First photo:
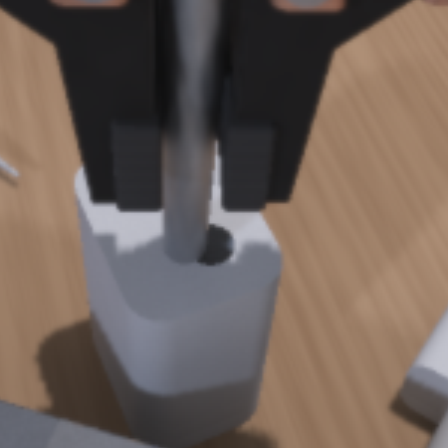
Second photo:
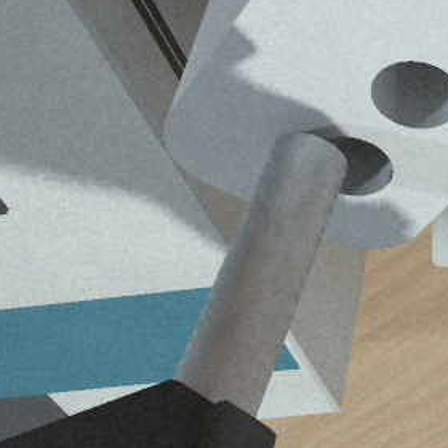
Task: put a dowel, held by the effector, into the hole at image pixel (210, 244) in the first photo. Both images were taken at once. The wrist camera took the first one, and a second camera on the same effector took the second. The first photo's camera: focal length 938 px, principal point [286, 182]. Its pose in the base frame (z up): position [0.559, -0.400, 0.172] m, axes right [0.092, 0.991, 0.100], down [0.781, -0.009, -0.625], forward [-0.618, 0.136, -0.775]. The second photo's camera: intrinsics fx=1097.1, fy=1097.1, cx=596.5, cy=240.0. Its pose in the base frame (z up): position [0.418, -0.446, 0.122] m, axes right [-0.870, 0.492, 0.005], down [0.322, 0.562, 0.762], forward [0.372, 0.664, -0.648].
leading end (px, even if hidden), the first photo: [184, 246]
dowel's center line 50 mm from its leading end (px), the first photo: [193, 61]
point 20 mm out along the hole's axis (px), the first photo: [215, 163]
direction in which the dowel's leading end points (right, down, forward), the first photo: [-0.12, 0.47, 0.88]
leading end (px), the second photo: [314, 147]
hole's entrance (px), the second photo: [350, 167]
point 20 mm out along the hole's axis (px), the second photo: [316, 342]
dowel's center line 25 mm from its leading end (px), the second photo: [217, 390]
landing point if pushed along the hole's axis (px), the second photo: [315, 143]
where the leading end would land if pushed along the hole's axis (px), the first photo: [184, 248]

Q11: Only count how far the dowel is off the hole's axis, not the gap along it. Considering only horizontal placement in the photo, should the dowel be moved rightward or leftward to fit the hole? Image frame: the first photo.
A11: It should be moved rightward.

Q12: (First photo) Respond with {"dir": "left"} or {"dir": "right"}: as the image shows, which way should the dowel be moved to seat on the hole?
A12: {"dir": "right"}

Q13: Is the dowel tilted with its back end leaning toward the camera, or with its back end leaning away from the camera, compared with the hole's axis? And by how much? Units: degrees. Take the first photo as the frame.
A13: toward, 11°

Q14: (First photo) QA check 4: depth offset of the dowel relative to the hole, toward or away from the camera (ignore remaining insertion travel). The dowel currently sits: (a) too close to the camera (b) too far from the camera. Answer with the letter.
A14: a

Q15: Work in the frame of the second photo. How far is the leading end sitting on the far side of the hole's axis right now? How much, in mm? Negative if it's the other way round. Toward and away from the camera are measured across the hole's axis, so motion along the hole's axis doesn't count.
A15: -2

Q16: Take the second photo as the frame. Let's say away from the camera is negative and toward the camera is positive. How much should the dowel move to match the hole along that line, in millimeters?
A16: -2 mm
